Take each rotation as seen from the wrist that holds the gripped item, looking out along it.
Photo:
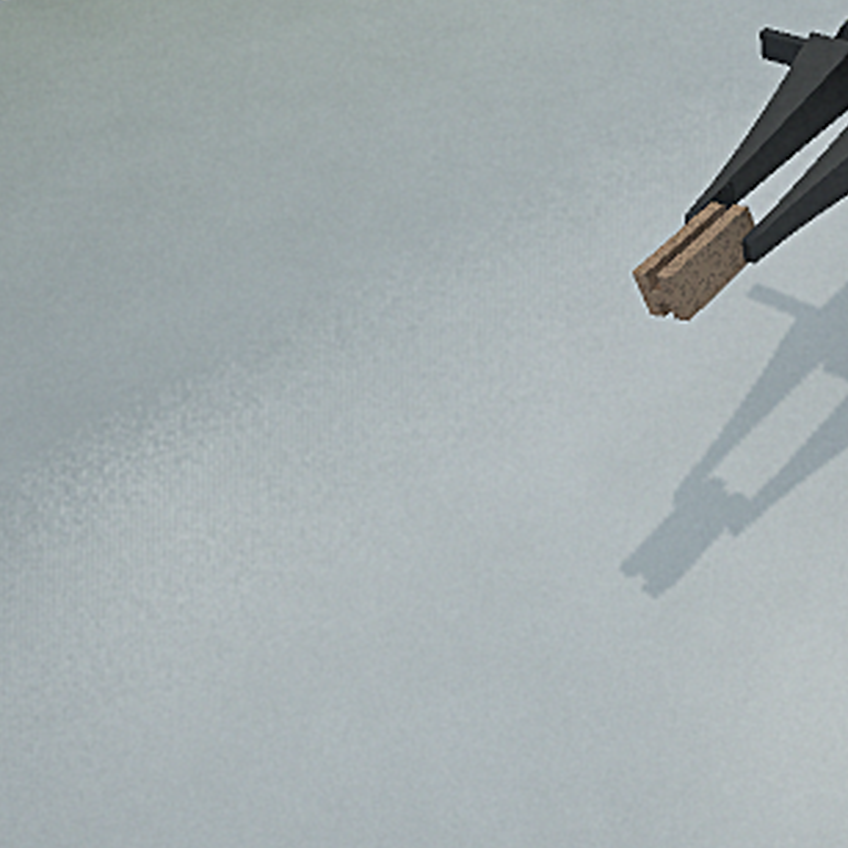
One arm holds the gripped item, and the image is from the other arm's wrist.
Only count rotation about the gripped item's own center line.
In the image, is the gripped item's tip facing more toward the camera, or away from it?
Toward
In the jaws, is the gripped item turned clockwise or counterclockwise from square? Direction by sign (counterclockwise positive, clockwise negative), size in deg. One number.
-17.0
